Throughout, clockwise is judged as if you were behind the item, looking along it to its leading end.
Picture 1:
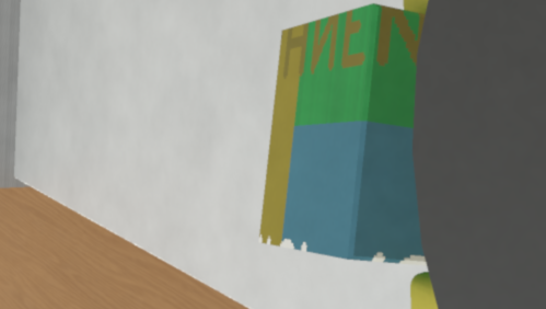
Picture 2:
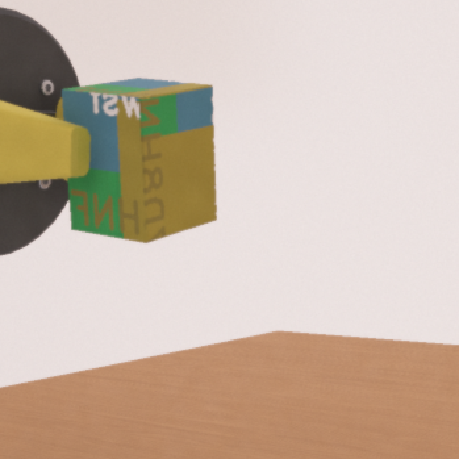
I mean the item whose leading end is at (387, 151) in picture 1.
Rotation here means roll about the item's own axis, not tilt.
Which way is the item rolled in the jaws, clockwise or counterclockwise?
Clockwise
